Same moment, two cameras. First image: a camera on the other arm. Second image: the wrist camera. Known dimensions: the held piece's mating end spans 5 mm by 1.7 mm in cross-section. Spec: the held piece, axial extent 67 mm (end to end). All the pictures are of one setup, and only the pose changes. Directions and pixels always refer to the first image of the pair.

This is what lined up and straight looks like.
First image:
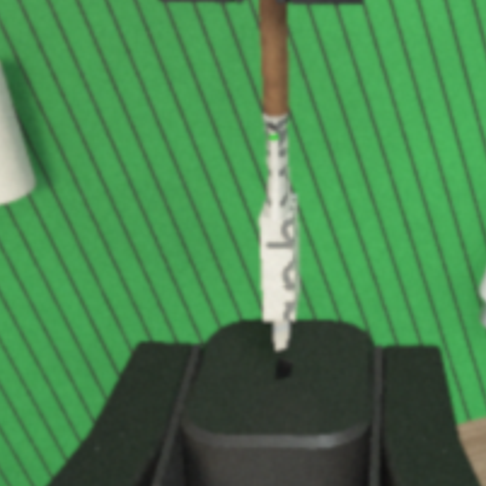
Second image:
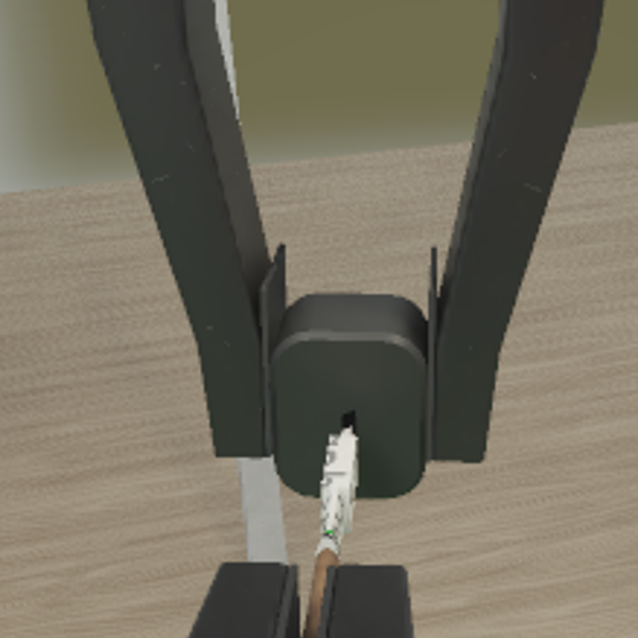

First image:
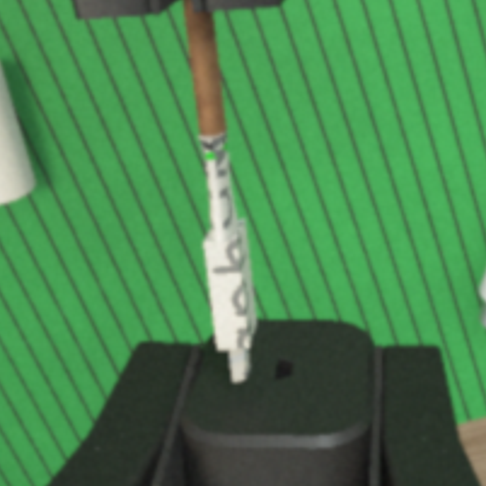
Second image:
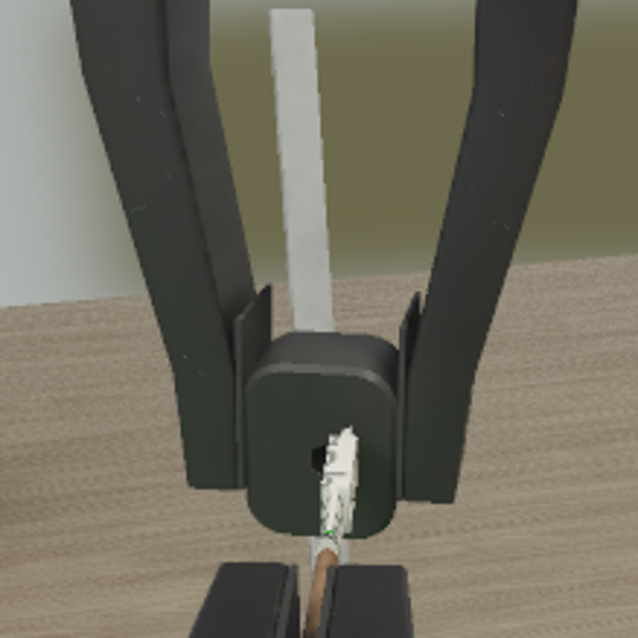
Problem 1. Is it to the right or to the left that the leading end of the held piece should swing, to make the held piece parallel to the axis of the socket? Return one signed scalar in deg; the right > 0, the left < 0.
-3.8
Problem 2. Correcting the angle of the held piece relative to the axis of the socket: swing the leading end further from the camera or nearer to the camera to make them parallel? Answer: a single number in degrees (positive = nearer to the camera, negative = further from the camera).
-5.8
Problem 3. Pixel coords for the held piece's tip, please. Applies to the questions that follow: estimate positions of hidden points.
[242, 373]
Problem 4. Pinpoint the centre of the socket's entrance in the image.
[284, 368]
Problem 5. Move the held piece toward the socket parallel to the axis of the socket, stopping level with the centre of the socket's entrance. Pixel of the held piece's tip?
[243, 390]
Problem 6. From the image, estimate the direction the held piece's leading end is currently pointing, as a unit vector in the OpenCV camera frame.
[0.06, 0.95, 0.29]
